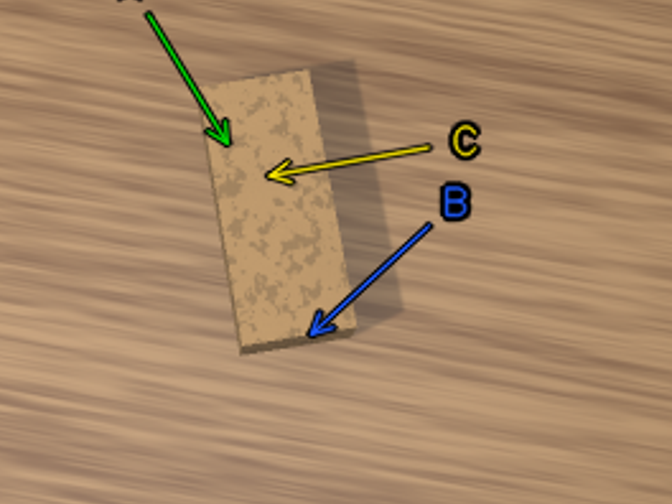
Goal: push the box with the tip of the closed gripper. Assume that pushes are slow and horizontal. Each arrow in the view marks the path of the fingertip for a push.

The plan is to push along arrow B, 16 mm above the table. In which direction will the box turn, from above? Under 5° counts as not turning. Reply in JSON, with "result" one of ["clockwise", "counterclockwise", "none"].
{"result": "clockwise"}
